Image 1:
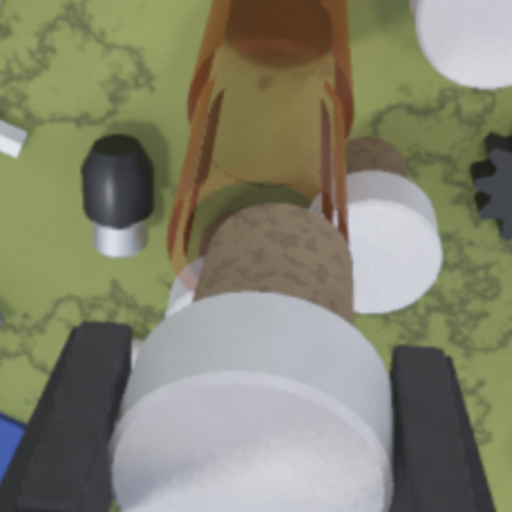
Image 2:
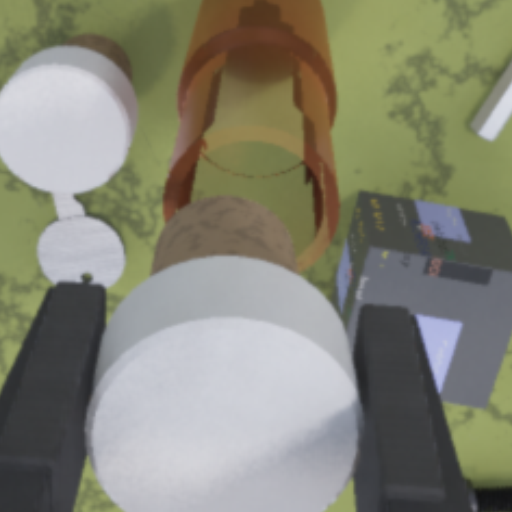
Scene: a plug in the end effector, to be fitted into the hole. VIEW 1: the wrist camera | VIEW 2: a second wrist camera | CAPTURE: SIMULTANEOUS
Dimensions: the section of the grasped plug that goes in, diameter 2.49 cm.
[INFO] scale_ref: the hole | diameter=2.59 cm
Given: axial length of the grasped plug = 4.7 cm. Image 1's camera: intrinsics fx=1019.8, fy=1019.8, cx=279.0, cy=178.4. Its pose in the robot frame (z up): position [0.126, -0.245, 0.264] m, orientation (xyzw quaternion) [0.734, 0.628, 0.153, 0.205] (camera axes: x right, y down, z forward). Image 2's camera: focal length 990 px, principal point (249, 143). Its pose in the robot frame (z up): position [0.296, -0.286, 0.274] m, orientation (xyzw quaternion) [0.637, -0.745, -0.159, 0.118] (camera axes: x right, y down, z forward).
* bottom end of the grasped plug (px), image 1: (279, 265)
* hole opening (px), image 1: (258, 246)
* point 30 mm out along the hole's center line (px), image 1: (247, 359)
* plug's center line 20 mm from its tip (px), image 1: (268, 346)
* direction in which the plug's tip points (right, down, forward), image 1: [0.08, -0.50, 0.86]
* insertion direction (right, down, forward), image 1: [0.03, -0.49, 0.87]
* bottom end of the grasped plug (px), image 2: (224, 258)
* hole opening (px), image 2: (250, 208)
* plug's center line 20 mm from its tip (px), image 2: (224, 324)
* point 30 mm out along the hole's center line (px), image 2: (245, 298)
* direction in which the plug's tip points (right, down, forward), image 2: [-0.03, -0.38, 0.92]
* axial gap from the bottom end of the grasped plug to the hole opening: 11.4 mm
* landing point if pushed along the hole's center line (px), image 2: (227, 227)
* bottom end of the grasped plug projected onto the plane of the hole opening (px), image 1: (282, 227)

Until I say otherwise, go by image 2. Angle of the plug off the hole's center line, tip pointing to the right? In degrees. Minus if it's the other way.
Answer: -3

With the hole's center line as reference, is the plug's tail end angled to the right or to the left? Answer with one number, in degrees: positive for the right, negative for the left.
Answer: 3

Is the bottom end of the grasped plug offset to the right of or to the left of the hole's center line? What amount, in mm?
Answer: 3.8 mm left

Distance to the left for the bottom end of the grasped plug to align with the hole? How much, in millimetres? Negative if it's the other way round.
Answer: -3.8

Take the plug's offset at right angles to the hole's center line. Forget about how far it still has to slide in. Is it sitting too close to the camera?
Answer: No
